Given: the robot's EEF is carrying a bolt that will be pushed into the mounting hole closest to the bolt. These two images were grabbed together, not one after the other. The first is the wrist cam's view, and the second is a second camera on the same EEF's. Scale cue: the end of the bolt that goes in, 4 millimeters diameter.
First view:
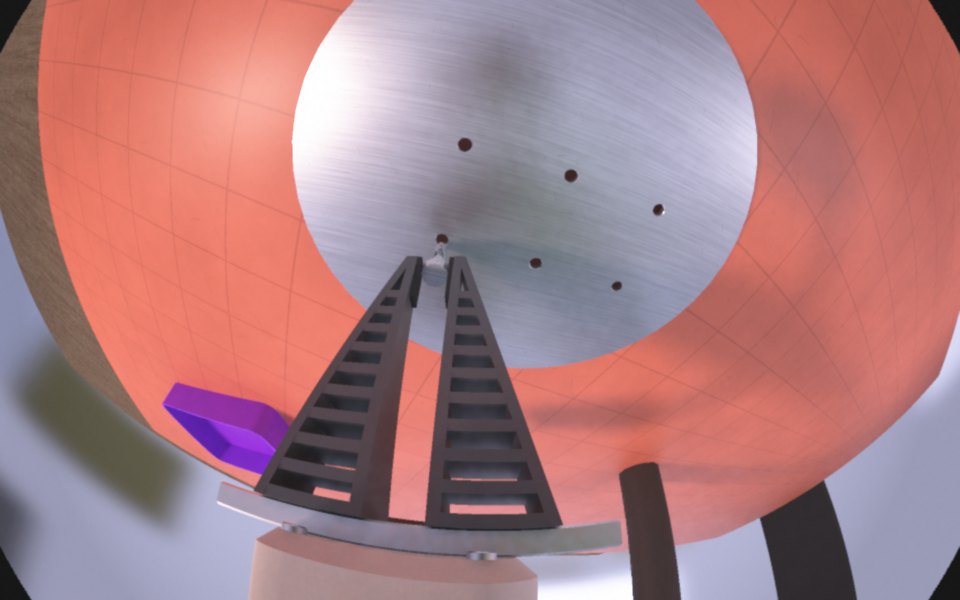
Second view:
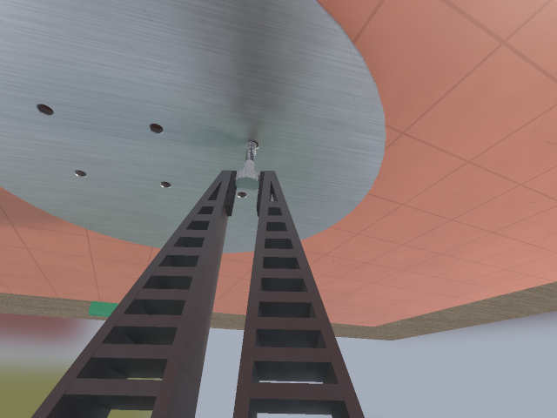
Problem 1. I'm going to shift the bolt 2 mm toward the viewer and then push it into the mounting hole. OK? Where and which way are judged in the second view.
Not yet. That move goes the wrong way. Move the bolt 2 mm away from the viewer. Then slide it straight in.
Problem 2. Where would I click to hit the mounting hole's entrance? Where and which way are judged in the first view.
[441, 240]
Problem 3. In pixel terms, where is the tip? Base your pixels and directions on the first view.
[441, 246]
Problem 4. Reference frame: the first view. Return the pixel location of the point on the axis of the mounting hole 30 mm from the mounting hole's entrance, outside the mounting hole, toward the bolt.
[428, 284]
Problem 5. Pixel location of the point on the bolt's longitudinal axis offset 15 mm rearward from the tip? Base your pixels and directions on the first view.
[436, 267]
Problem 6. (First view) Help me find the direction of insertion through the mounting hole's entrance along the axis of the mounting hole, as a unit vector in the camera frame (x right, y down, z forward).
[0.05, -0.62, 0.78]
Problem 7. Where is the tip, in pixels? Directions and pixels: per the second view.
[251, 144]
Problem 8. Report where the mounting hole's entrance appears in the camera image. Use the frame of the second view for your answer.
[252, 145]
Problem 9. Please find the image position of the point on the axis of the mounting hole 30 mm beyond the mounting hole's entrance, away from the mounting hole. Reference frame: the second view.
[248, 204]
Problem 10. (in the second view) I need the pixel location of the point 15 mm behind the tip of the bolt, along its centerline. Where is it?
[248, 173]
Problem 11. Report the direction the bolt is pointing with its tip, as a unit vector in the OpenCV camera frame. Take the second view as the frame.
[0.02, -0.86, 0.51]
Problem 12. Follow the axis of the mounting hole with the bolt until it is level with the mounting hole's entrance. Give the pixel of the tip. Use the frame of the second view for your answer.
[252, 141]
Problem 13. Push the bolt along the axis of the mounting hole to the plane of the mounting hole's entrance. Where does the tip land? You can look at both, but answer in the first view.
[442, 244]
